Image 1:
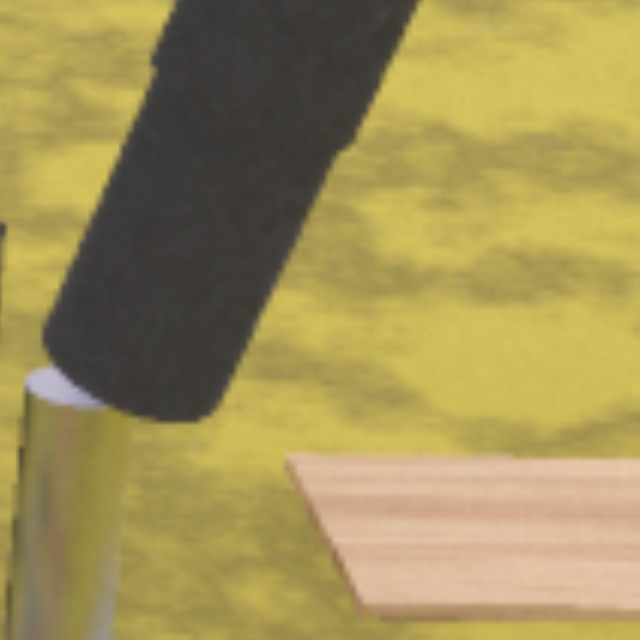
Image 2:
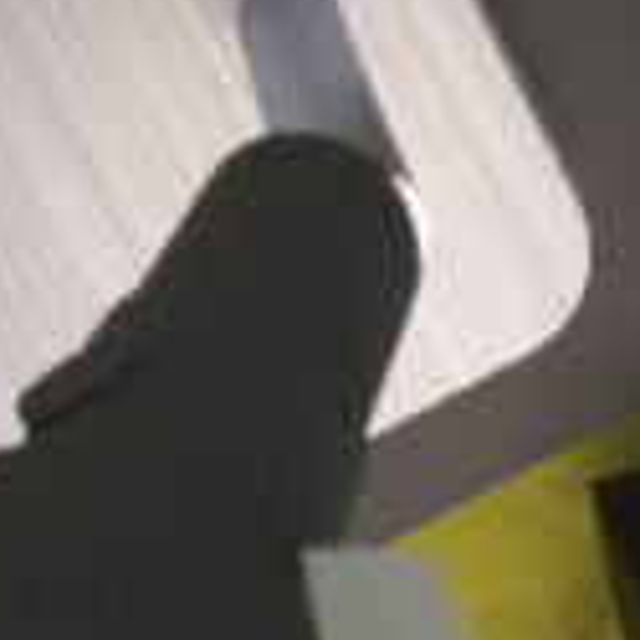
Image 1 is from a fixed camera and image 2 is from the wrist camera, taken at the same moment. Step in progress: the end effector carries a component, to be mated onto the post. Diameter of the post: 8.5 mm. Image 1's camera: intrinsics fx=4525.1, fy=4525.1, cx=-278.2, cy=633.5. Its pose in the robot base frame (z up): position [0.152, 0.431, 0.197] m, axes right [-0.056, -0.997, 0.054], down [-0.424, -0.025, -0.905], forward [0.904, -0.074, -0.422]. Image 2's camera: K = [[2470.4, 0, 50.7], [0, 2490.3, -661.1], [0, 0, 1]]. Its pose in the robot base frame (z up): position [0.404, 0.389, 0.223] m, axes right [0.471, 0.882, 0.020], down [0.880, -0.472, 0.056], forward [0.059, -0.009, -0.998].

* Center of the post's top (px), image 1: (80, 386)
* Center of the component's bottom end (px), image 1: (130, 369)
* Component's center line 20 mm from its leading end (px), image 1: (230, 148)
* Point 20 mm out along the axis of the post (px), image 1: (104, 138)
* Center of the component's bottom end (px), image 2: (306, 245)
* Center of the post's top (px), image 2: (363, 233)
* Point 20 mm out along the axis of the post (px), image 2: (415, 383)
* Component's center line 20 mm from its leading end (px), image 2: (237, 384)
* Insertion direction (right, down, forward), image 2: [-0.02, -0.06, 1.00]
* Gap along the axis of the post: 2.3 mm
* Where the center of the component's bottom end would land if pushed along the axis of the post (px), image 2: (302, 230)
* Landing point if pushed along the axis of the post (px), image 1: (127, 397)
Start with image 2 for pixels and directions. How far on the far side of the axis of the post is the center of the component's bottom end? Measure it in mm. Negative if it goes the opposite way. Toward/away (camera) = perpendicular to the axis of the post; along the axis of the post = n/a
-1.4
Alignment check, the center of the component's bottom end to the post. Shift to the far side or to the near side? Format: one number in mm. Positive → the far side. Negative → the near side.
1.4
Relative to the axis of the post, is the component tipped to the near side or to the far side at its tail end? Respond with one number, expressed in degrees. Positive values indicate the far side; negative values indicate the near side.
-7
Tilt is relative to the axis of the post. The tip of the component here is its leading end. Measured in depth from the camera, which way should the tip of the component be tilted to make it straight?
Toward the camera
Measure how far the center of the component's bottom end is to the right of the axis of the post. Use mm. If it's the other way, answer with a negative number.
-3.6
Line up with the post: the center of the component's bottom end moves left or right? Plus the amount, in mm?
3.6 mm right
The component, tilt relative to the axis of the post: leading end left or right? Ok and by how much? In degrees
17° right
